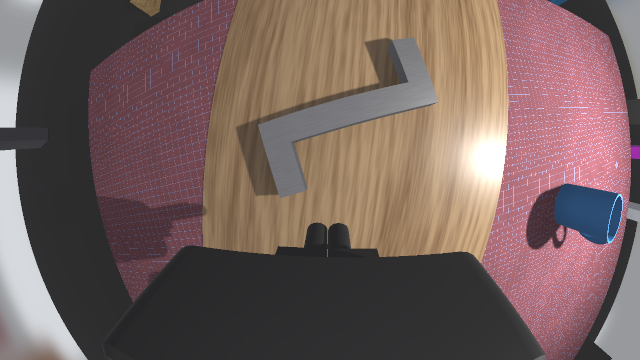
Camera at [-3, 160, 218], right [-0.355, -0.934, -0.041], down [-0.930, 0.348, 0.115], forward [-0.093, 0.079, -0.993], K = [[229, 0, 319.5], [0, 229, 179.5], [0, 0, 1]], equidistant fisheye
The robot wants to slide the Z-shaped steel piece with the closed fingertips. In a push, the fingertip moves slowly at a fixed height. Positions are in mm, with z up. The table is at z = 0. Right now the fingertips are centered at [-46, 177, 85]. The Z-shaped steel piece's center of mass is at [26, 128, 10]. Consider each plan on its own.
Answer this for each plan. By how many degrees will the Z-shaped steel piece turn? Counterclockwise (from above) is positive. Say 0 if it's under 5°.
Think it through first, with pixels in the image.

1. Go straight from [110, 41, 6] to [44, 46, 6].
Center of mass: [350, 111]
Path: [395, 17] to [418, 72]
Looking along the push, its line passes 80 mm left of the center of mass.
Pushing on the left turns it clockwise.
Answer: -16

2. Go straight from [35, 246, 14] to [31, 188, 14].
Center of mass: [350, 111]
Path: [229, 149] to [286, 129]
The line of the push goes through the center of mass.
That leaves almost no lever to turn it.
Answer: 0

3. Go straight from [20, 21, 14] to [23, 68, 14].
Center of mass: [350, 111]
Path: [450, 86] to [410, 95]
Looking along the push, its line passes 1 mm right of the center of mass.
That leaves almost no lever to turn it.
Answer: 0

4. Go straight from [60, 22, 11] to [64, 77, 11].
Center of mass: [350, 111]
Path: [433, 52] to [384, 60]
Looking along the push, its line passes 41 mm right of the center of mass.
Pushing on the right turns it counterclockwise.
Answer: 11

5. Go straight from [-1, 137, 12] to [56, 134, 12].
Center of mass: [350, 111]
Path: [352, 143] to [332, 84]
Looking along the push, its line passes 8 mm left of the center of mass.
Pushing on the left turns it clockwise.
Answer: -22

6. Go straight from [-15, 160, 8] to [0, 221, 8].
Center of mass: [350, 111]
Path: [333, 165] to [267, 174]
Looking along the push, its line passes 48 mm left of the center of mass.
Pushing on the left turns it clockwise.
Answer: -13

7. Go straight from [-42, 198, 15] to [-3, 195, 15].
Center of mass: [350, 111]
Path: [305, 208] to [292, 167]
Looking along the push, its line passes 65 mm left of the center of mass.
Pushing on the left turns it clockwise.
Answer: -12

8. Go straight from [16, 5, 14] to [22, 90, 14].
Center of mass: [350, 111]
Path: [463, 87] to [391, 102]
Looking along the push, its line passes 2 mm left of the center of mass.
That leaves almost no lever to turn it.
Answer: 0
